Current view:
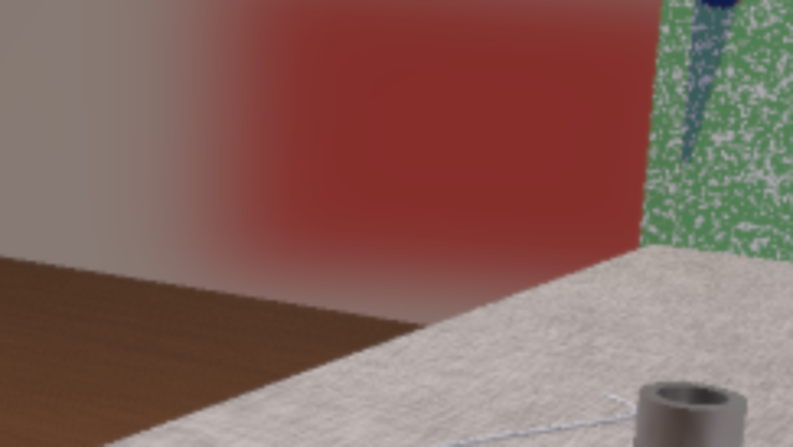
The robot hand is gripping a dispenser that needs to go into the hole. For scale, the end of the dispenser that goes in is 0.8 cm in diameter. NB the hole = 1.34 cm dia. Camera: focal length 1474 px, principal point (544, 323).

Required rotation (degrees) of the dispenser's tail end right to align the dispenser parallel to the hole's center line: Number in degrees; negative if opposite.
-5
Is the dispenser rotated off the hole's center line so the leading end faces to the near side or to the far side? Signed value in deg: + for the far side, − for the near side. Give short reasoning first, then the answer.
If it were straight, the dispenser would be seen about 85° from end-on
It's seen about 116° from end-on
Its tail end leans 116 - 85 = 31° to the far side, so its leading end points to the near side
So: -31
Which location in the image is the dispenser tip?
(685, 161)
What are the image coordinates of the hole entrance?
(693, 395)
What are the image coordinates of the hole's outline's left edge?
(656, 391)
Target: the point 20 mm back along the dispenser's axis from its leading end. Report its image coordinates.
(704, 64)
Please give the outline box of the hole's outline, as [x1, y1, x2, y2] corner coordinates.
[656, 386, 729, 405]
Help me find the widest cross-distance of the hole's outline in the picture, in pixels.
73
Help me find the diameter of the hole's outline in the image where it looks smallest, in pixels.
18
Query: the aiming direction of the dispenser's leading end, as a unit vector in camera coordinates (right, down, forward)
[-0.20, 0.92, -0.33]
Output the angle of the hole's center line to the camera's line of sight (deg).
76
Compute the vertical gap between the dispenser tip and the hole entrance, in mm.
42.4
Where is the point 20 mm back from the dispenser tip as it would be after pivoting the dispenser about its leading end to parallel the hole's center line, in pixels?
(696, 47)
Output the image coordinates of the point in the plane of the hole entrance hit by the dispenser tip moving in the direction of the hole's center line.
(662, 392)
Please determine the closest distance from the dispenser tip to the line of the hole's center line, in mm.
5.6
